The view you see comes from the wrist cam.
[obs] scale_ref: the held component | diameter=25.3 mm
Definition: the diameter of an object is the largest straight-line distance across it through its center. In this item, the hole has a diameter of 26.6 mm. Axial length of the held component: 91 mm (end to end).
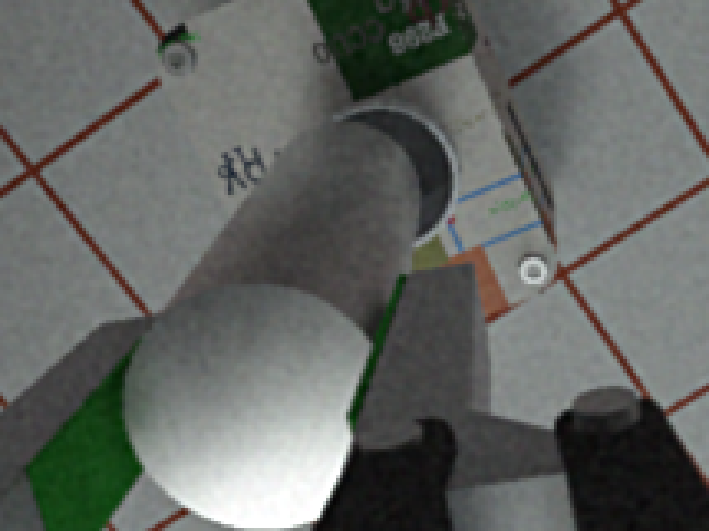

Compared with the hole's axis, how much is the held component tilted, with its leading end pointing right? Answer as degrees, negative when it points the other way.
-3.7
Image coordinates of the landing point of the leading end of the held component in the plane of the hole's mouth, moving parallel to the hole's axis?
(364, 164)
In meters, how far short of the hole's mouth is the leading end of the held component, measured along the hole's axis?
Can't tell exactly when looking along the axis: probably 0.0070 to 0.0310 m. A look from the side would help.
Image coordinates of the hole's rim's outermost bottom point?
(384, 247)
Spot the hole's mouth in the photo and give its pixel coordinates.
(382, 179)
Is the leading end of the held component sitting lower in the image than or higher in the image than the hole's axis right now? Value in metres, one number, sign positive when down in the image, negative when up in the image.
-0.0029
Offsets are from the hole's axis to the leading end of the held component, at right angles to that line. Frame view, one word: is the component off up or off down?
up
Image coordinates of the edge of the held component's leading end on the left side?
(267, 197)
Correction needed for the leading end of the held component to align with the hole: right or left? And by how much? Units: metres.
Right, 0.0032 m
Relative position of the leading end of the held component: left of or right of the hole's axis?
Left
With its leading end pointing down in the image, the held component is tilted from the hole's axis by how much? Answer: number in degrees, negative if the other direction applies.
0.9
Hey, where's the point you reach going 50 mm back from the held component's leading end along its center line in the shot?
(308, 283)
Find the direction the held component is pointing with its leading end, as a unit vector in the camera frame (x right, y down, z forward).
[-0.06, -0.28, 0.96]
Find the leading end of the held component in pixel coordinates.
(343, 196)
